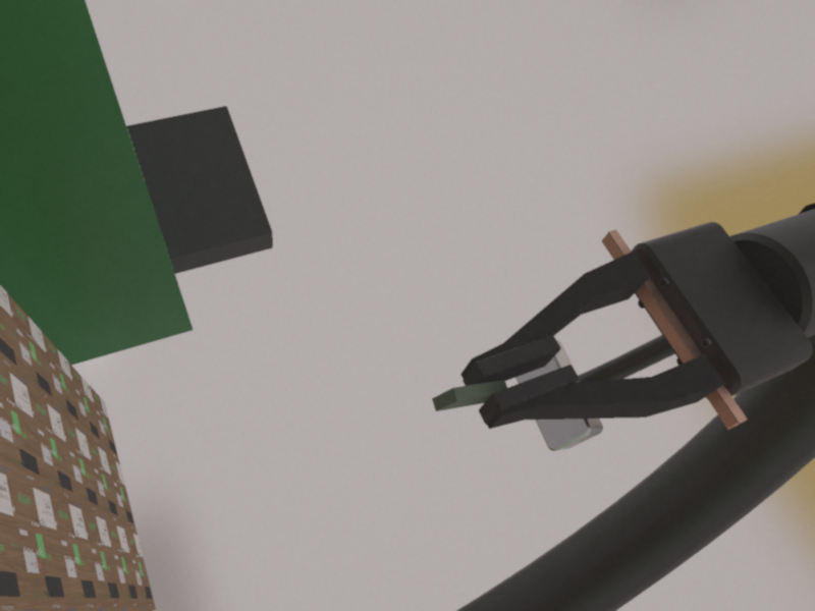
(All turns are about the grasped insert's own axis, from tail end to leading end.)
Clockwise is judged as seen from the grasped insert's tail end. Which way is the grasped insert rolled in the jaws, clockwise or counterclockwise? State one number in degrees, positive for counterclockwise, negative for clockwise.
10
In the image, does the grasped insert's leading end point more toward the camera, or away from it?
toward
